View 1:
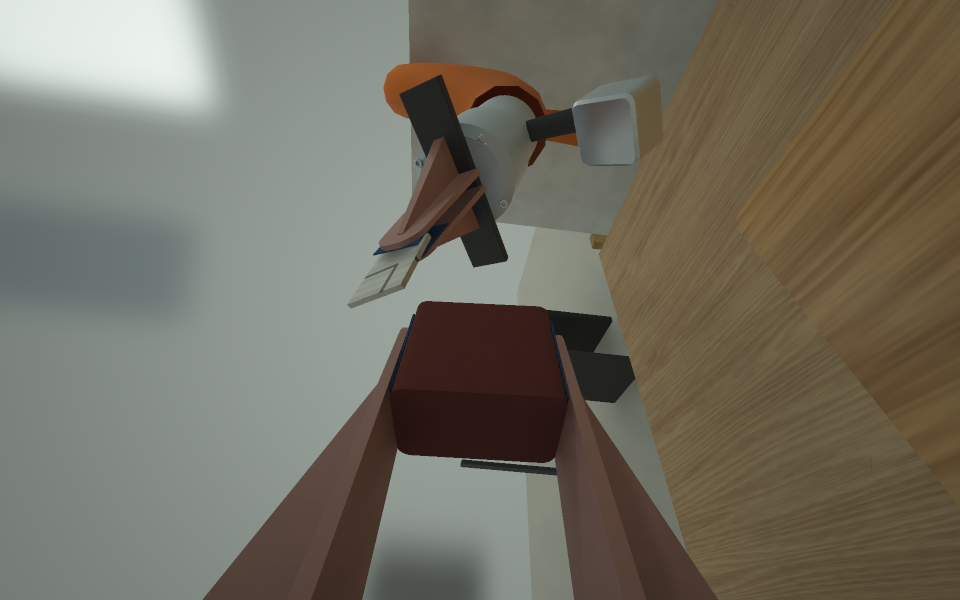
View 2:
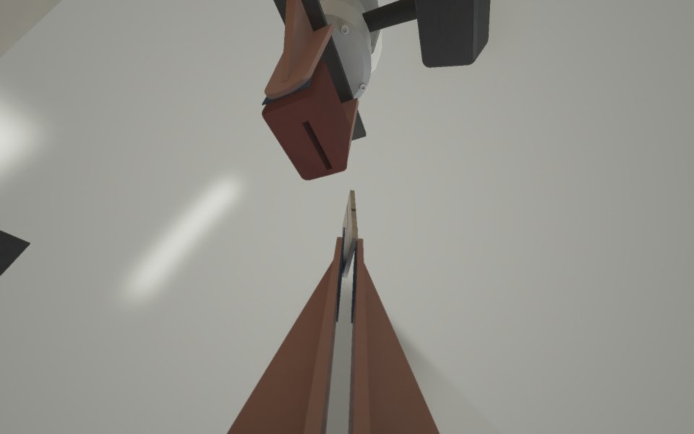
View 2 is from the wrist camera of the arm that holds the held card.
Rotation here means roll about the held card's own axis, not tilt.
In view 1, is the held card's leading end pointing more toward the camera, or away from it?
Toward
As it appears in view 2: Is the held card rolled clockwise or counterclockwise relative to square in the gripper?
Clockwise
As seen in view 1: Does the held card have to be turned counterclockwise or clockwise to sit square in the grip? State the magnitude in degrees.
Clockwise, 7 degrees
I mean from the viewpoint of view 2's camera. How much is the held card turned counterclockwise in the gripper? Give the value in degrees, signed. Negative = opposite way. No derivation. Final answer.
-7
